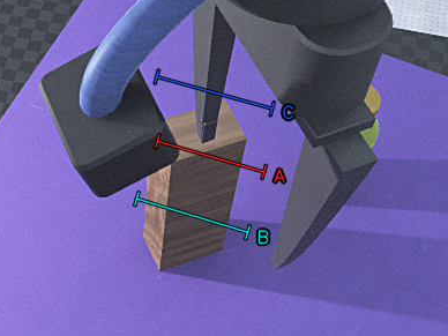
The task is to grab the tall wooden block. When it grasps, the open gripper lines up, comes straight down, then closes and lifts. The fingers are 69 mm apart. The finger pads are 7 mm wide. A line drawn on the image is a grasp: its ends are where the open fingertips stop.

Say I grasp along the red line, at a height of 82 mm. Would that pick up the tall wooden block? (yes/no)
no
